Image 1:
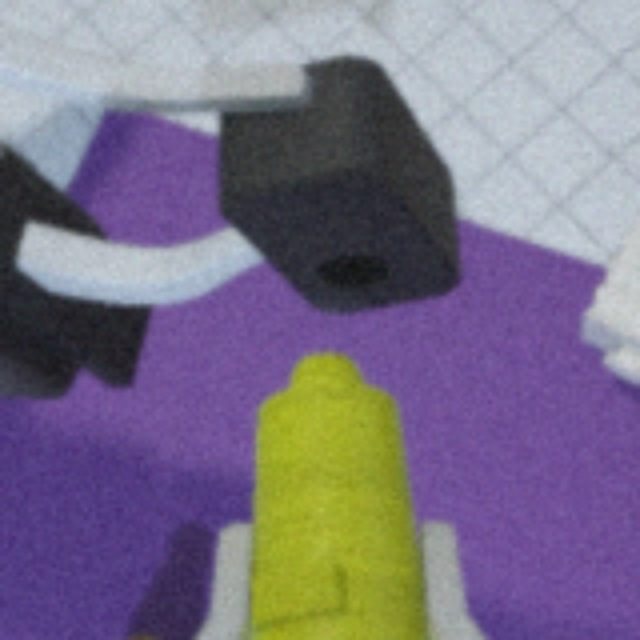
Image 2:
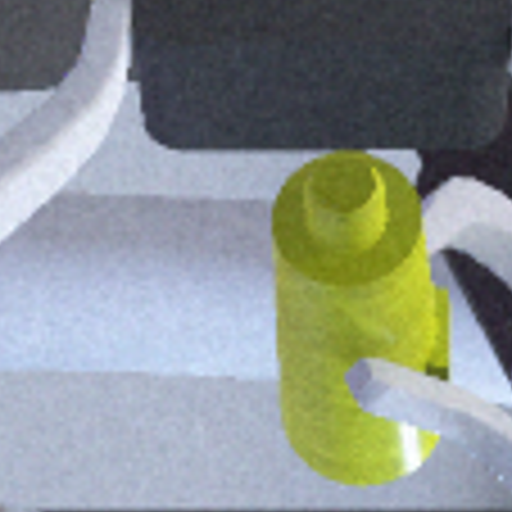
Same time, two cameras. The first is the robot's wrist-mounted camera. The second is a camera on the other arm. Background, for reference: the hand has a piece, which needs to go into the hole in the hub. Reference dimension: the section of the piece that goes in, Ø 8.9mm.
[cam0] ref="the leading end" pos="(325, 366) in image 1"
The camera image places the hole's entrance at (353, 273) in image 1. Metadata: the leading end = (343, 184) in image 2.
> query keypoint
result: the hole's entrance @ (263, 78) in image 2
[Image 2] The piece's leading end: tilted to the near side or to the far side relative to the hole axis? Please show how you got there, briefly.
Leading end at (343, 184)
30 mm back along its center line: (357, 331)
If it were straight, that would be at (342, 344)
The difference has a component of 11.7 px to the far side
At about 7.87 px/mm, that's 11.7 / 7.87 = 1.5 mm
Its back end leans asin(1.5 / 30) = 3° that way, so its leading end points to the near side
=> Near side
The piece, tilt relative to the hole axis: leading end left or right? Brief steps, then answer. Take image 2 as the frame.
Leading end at (343, 184)
30 mm back along its center line: (357, 331)
If it were straight, that would be at (342, 344)
The difference has a component of 14.7 px right
At about 8.47 px/mm, that's 14.7 / 8.47 = 1.7 mm
Its back end leans asin(1.7 / 30) = 3° that way, so its leading end points left
=> Left
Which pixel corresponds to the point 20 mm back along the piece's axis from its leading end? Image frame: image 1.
(334, 525)
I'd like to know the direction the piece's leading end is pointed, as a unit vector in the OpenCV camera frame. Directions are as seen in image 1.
[-0.05, -0.86, 0.52]
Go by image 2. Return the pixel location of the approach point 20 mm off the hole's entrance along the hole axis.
(268, 200)
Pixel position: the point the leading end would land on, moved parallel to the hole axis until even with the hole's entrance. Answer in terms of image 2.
(343, 86)
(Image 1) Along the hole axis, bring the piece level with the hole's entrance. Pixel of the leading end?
(322, 248)
